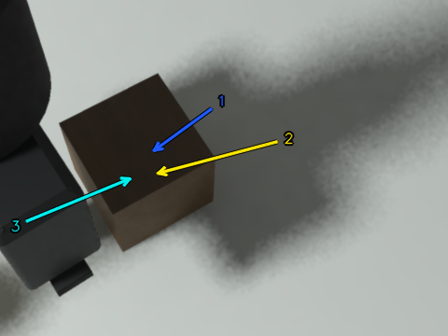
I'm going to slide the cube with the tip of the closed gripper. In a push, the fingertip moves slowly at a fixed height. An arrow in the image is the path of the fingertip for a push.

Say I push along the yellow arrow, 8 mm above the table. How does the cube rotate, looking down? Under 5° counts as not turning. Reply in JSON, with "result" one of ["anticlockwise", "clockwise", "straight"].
{"result": "straight"}

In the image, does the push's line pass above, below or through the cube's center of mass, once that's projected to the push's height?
Through it

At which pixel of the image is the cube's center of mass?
(140, 164)

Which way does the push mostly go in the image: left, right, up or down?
left
